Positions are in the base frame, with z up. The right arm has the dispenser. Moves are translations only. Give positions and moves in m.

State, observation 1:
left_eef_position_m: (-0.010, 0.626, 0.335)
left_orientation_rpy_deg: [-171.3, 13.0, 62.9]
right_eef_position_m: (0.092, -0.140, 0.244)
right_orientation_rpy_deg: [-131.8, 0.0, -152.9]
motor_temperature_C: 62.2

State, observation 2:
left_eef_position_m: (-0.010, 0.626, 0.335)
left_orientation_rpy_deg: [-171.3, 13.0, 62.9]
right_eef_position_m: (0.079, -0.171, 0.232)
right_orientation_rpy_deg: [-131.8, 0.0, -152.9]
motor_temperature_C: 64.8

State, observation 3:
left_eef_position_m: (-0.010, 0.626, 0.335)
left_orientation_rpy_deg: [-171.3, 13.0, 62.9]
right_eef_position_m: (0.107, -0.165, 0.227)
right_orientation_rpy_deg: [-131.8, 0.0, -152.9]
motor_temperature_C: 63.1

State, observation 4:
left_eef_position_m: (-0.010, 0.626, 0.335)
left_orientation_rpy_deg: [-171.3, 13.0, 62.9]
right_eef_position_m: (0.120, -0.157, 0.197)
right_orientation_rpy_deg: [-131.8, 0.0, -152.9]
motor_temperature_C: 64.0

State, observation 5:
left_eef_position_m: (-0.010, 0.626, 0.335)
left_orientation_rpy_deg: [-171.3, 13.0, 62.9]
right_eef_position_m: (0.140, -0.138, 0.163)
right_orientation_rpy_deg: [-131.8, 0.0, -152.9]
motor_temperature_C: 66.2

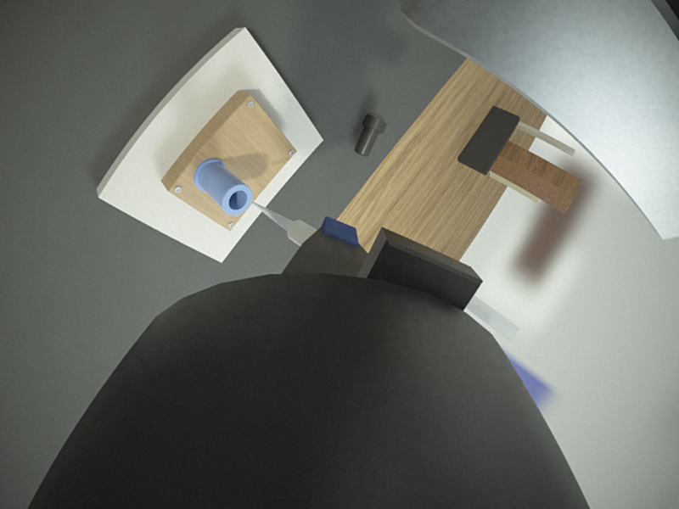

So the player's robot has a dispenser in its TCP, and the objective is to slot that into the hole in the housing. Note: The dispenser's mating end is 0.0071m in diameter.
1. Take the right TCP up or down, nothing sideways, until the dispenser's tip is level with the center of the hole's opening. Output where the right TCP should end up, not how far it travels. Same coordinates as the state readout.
(0.140, -0.138, 0.156)
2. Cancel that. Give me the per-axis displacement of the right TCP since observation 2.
(0.061, 0.033, -0.069)
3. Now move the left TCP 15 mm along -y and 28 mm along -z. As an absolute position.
(-0.010, 0.611, 0.307)
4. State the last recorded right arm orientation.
[-131.8, 0.0, -152.9]
